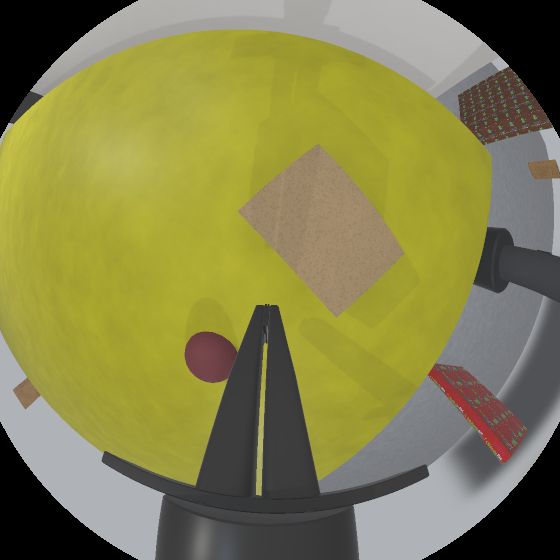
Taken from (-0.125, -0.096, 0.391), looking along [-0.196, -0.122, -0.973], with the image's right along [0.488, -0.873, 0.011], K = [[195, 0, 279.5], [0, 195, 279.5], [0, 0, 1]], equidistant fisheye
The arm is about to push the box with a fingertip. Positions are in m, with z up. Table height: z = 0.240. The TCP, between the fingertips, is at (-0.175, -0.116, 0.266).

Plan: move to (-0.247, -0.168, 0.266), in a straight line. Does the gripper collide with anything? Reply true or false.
false
